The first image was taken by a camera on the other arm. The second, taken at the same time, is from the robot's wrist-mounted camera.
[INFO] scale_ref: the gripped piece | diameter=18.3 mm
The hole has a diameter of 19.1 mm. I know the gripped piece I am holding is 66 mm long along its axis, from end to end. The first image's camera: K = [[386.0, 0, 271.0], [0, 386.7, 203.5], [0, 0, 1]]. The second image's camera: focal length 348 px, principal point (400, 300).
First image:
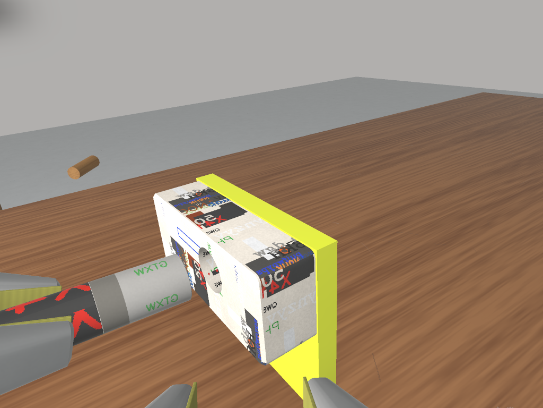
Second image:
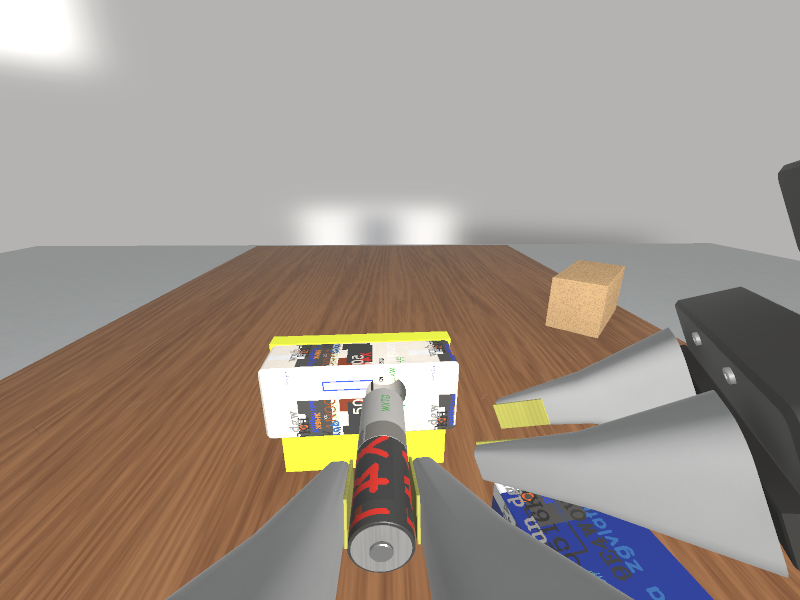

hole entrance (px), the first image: (209, 270)
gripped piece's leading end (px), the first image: (182, 276)
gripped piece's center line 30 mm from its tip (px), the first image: (99, 306)
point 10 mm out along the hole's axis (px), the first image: (186, 280)
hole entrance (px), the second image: (386, 393)
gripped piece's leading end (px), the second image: (382, 405)
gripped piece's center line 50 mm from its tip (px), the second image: (381, 501)
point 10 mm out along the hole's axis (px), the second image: (387, 406)
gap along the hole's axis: 10 mm
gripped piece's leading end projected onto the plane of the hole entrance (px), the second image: (381, 392)
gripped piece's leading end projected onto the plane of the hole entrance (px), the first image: (207, 266)

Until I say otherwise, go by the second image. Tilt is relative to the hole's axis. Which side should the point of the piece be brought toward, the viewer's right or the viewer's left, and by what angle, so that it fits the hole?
The viewer's left, 2°

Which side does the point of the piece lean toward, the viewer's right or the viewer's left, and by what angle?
The viewer's right, 2°

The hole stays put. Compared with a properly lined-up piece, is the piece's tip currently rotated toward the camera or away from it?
The tip is rotated 2° away from the camera.

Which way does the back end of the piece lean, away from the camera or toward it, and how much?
Toward the camera, 2 degrees.
